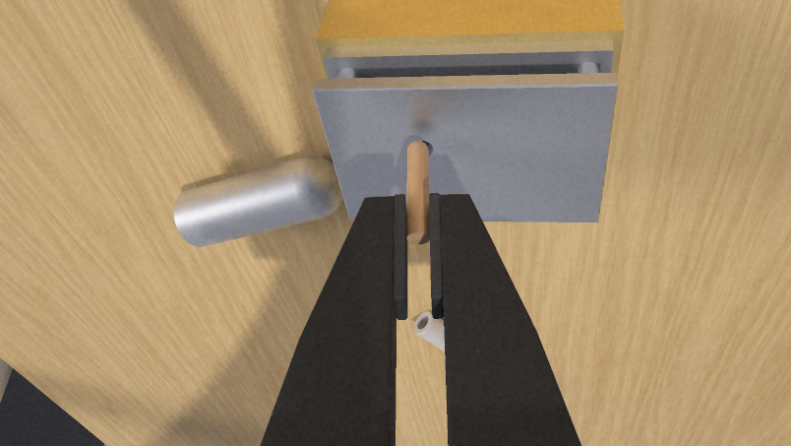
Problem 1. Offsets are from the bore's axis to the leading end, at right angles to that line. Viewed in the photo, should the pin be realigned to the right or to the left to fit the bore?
Right

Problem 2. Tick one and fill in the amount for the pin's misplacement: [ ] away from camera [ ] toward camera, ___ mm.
Toward camera, 4.0 mm

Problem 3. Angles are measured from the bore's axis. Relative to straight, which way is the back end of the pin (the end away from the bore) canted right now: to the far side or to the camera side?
Far side

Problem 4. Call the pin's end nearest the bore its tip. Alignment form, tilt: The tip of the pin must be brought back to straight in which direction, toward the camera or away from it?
The tip must be brought back 6° away from the camera.

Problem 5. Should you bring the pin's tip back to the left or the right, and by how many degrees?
The right, 8°

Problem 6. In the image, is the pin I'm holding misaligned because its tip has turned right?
No

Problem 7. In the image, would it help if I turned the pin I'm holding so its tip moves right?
Yes
